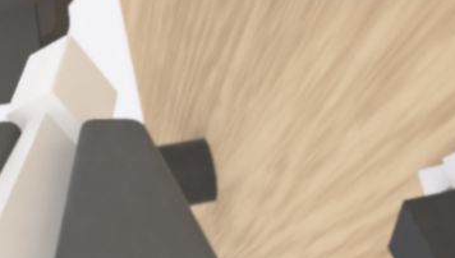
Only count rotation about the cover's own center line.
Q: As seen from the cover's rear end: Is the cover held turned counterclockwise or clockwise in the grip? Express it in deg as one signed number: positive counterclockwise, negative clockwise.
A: 31
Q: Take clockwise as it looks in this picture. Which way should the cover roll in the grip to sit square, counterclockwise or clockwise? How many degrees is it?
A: 31° clockwise
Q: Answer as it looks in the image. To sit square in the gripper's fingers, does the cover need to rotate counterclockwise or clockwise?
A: Clockwise
